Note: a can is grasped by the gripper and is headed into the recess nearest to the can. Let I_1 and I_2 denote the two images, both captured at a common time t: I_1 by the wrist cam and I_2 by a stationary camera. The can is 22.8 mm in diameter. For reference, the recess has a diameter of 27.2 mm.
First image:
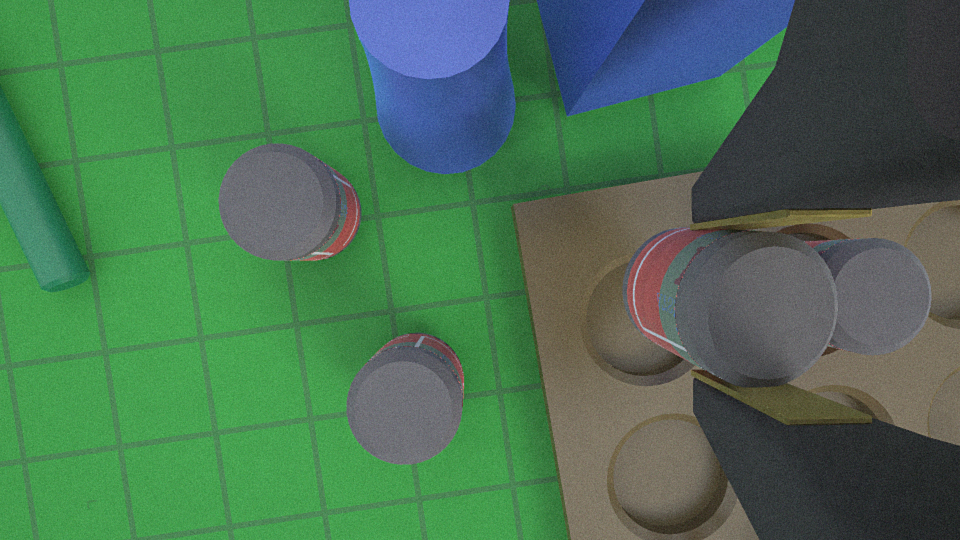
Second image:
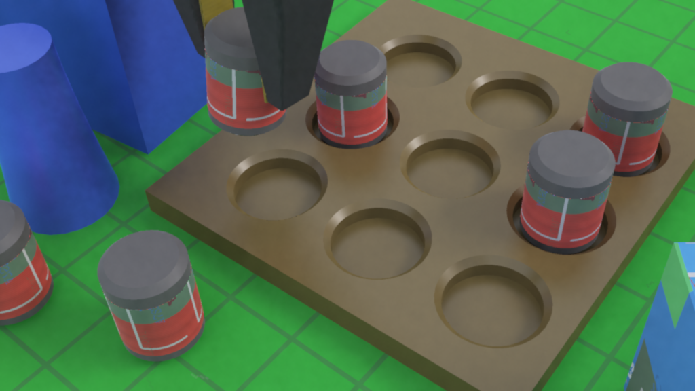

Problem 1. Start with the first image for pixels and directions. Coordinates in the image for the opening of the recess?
(646,319)
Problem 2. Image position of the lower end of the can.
(676,286)
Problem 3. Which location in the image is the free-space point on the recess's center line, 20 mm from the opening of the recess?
(677,329)
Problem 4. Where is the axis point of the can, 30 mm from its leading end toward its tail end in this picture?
(770,313)
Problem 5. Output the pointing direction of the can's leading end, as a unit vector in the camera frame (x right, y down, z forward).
[-0.11, -0.09, 0.99]
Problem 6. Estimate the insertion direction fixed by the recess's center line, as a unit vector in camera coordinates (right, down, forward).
[-0.02, -0.02, 1.00]
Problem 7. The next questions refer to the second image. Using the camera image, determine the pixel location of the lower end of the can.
(247,114)
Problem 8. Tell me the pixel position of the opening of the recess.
(277,183)
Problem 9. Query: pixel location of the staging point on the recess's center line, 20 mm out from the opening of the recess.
(270,134)
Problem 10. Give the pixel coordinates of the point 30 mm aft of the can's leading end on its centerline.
(247,28)
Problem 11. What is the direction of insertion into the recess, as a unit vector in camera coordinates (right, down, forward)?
[0.04, 0.70, 0.71]
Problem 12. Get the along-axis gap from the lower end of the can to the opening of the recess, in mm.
23 mm
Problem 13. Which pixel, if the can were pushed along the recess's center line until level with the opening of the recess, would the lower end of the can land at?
(256,171)
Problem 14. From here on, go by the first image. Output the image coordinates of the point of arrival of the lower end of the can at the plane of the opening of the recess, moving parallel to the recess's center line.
(641,282)
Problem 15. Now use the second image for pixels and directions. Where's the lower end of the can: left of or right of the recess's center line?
Left
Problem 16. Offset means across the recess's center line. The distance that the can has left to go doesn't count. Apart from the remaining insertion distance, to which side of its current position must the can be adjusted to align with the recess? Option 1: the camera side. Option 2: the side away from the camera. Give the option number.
1
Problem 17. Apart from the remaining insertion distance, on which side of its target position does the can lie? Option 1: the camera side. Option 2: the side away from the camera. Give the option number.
2
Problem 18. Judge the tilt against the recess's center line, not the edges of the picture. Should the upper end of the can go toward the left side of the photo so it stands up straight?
Yes
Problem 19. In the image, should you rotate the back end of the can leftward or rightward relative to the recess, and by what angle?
Leftward, 7°
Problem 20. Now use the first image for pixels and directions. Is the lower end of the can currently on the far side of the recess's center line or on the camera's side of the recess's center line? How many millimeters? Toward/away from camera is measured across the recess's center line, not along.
Camera's side, 3 mm
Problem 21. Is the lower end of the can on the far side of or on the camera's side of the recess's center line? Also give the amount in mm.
Camera's side, 3 mm
